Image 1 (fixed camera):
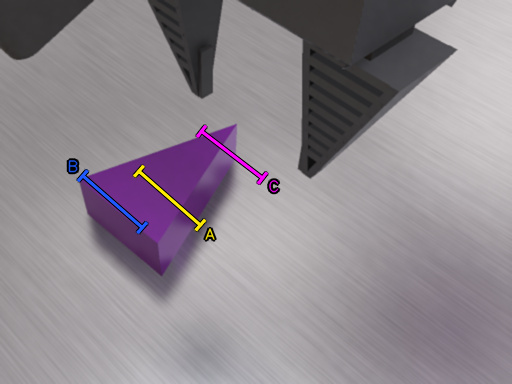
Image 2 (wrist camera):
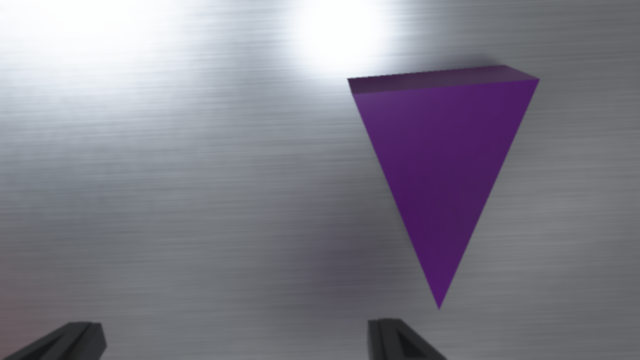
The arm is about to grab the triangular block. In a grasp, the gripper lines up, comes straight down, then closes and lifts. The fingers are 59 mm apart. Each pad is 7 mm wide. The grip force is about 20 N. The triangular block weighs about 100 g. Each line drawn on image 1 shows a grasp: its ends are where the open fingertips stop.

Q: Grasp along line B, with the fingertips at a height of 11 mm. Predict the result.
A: A finger hits the triangular block on the way in.
